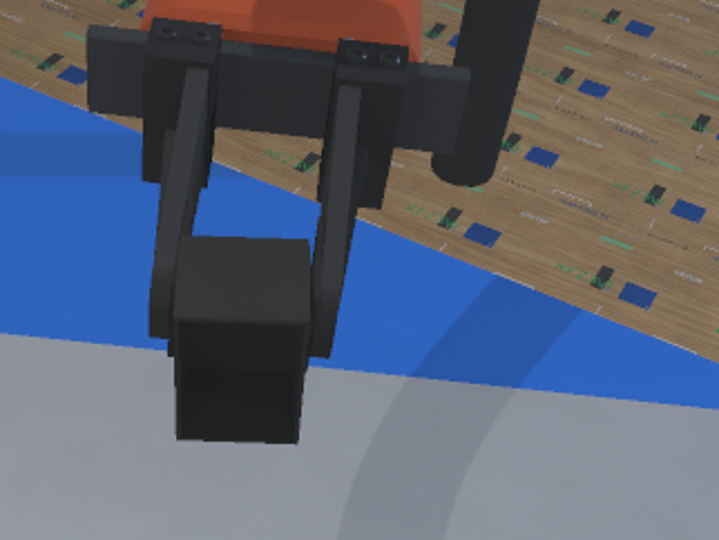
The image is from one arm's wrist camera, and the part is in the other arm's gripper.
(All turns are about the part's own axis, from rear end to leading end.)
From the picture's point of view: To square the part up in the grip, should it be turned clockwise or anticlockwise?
clockwise
